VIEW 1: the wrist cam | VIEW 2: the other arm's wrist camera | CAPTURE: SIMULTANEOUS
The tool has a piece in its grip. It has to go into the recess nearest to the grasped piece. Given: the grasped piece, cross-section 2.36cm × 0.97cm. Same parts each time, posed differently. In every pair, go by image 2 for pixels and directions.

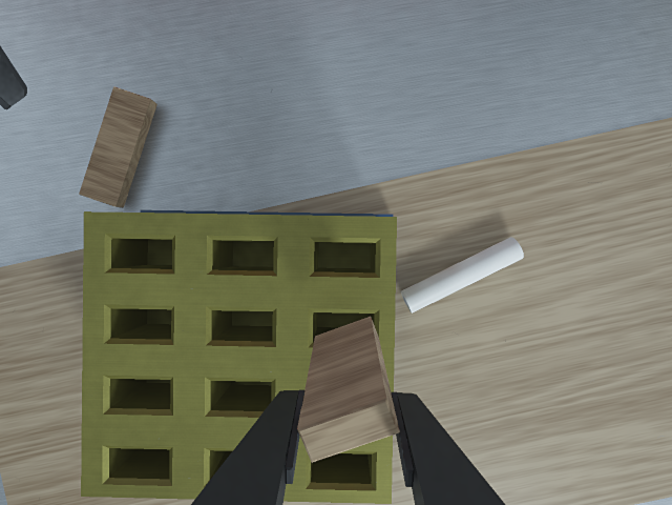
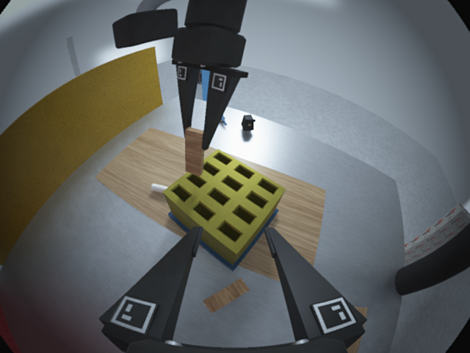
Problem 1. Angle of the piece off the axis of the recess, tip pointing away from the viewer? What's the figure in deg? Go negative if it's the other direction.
-5

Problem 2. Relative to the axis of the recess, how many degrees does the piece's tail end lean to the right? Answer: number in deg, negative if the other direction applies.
7

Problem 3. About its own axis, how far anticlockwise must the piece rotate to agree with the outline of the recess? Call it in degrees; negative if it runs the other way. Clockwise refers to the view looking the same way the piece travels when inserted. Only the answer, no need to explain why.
-22

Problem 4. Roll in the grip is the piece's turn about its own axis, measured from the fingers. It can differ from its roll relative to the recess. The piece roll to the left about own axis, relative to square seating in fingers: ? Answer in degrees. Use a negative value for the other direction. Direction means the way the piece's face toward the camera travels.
-22

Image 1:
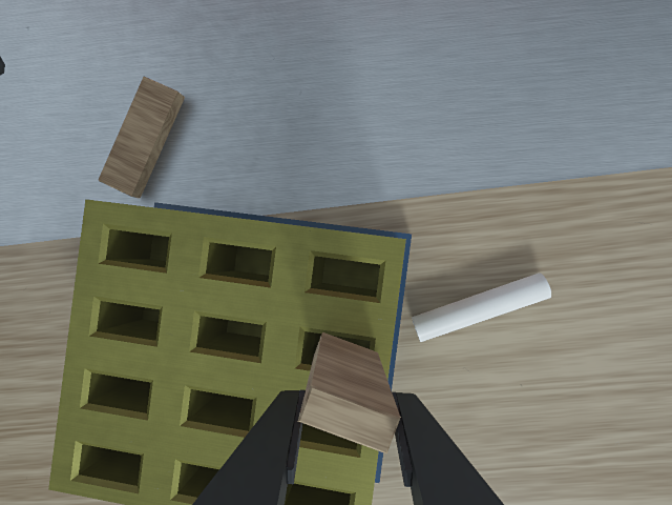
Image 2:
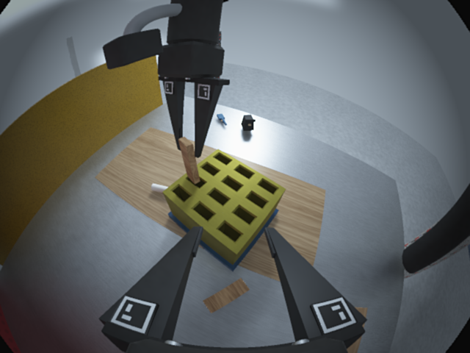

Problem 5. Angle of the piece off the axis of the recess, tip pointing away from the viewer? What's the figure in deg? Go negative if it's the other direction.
-5

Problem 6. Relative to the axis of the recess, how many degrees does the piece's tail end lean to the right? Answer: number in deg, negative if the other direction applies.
-3

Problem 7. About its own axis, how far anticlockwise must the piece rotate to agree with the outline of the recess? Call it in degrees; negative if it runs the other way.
13

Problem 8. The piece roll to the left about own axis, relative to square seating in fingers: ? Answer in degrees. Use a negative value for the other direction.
19

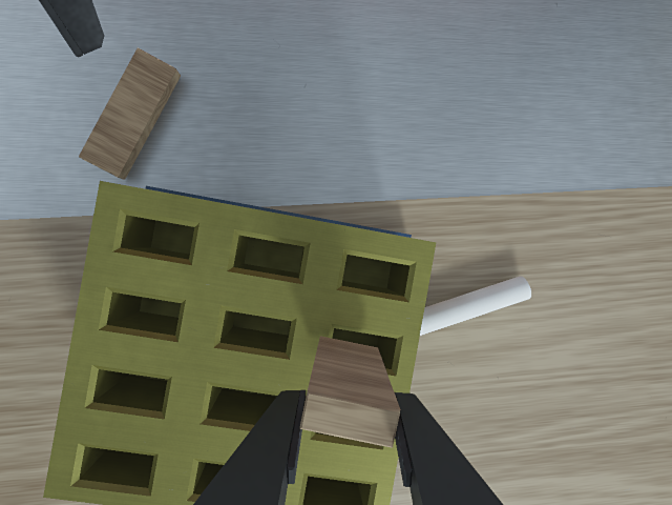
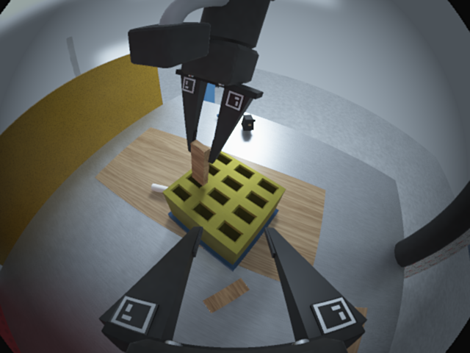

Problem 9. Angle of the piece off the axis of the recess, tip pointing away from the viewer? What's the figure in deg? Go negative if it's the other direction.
4

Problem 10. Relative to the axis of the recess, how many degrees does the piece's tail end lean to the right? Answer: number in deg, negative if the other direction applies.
4

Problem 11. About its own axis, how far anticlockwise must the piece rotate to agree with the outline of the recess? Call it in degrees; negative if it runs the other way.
1

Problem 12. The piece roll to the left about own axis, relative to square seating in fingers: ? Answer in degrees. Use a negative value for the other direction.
10

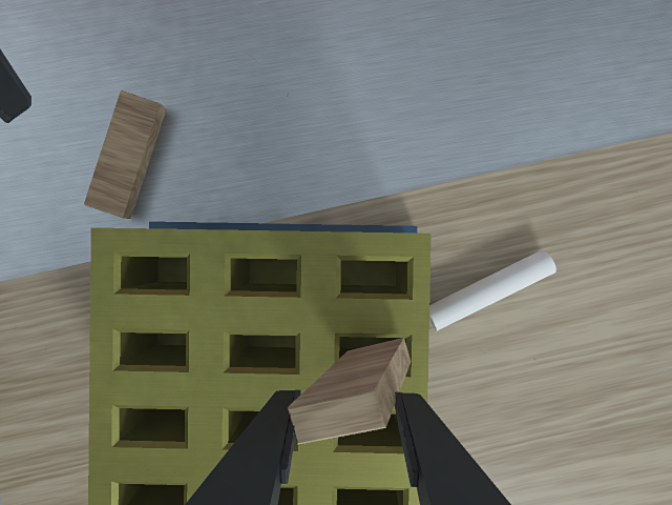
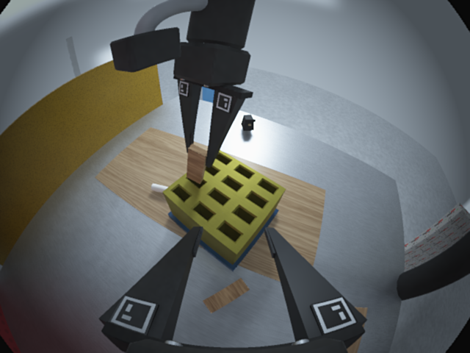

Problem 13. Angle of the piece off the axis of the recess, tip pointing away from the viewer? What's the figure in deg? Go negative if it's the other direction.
12

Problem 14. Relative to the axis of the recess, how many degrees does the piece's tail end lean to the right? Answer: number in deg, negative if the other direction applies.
8

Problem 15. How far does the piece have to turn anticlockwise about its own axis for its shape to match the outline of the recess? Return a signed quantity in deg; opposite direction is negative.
-17

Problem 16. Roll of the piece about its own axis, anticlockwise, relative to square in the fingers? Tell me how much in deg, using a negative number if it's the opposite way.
17

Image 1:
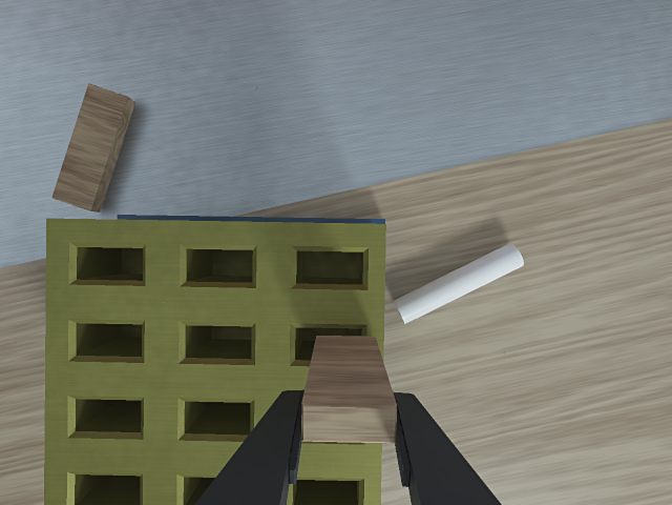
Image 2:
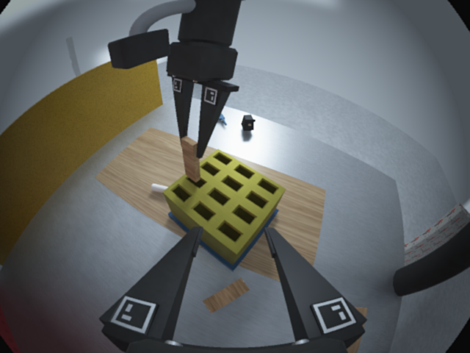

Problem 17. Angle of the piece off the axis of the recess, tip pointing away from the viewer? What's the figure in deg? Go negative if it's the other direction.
-2

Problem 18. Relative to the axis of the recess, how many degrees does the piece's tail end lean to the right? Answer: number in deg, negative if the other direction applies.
2

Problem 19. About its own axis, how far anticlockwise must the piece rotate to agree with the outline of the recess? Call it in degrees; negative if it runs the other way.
0

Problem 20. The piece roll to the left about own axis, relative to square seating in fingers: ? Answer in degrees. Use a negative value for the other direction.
0
